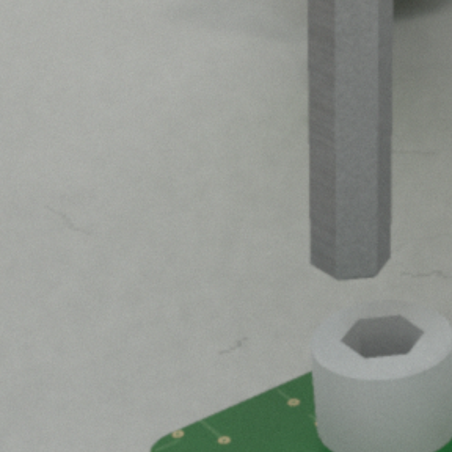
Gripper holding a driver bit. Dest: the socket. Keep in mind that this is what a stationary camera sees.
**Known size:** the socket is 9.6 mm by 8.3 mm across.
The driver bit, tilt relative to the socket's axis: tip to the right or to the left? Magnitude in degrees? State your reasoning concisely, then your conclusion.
Tip at [350, 264]
20 mm back along its center line: [350, 96]
If it were straight, that would be at [338, 99]
The difference has a component of 12.0 px to the right
At about 9.6 px/mm, that's 12.0 / 9.6 = 1.2 mm
Its upper end leans asin(1.2 / 20) = 3° that way, so its tip points to the left
=> left, 3 degrees
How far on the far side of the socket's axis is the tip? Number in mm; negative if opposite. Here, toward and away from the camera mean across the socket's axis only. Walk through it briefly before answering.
Tip at [350, 264], socket at [382, 336]
Gap along the axis ≈ 10.5 mm
Pushed straight in, it lands at [356, 345]
Its miss has a component of 7.4 px nearer to the camera
Scale that way ≈ 4.84 px/mm
Offset = 7.4 / 4.84 = 1.5 mm
=> -1.5
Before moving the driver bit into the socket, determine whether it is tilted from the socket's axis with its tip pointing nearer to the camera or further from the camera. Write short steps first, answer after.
If it were straight, the driver bit would be seen about 59° from end-on
It's seen about 62° from end-on
Its upper end leans 62 - 59 = 3° further from the camera, so its tip points nearer to the camera
=> nearer
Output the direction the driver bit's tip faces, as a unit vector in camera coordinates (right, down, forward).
[-0.04, 0.90, 0.44]
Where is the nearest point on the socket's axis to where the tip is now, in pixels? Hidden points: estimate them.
[377, 255]
